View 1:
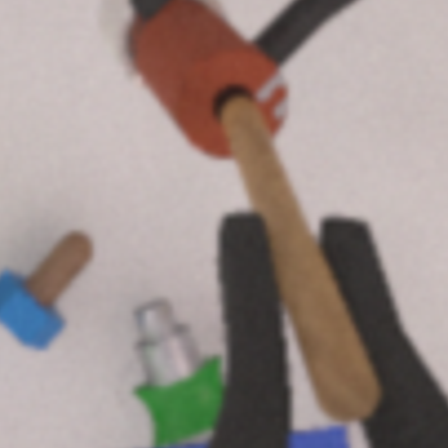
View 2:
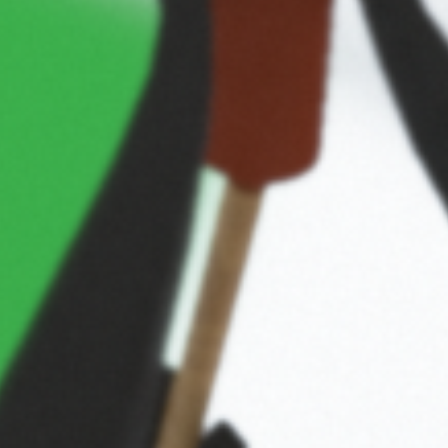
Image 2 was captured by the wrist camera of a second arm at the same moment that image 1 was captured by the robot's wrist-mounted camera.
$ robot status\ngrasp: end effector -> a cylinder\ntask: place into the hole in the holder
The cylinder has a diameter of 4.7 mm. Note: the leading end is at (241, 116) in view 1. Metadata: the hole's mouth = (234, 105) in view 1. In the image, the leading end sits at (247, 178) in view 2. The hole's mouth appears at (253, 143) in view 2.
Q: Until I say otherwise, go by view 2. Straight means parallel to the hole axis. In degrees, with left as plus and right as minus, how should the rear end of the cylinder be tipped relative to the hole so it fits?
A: -8°
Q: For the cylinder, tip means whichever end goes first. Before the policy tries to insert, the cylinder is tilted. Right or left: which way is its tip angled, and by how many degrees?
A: Right, 8 degrees
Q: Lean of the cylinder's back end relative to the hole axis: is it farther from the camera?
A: Yes
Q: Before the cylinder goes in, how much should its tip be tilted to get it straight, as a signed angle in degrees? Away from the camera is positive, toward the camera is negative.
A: +6°
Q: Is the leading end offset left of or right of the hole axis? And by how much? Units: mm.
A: 0 mm
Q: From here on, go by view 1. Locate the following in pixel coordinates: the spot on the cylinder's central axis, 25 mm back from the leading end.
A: (271, 196)
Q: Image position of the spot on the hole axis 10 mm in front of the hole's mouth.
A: (258, 132)
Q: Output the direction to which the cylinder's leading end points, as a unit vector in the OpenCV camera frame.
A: [-0.01, -0.17, 0.99]
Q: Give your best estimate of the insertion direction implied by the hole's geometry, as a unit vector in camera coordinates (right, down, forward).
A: [-0.18, -0.17, 0.97]
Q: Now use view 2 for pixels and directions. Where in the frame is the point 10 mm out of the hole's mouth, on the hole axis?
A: (247, 225)
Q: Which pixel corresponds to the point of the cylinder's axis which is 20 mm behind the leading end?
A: (212, 317)
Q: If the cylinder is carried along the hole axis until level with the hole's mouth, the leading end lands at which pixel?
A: (250, 141)
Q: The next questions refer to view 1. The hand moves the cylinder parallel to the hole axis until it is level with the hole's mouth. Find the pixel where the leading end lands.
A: (230, 105)
